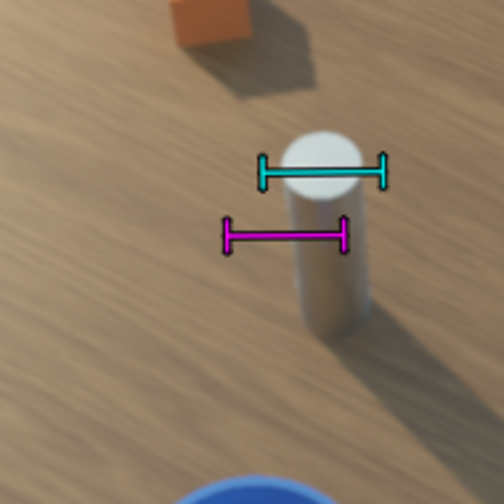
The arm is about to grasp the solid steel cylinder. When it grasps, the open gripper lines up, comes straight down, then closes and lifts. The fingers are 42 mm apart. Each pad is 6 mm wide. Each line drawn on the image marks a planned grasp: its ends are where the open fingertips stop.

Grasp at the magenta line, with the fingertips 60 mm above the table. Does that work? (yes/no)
no
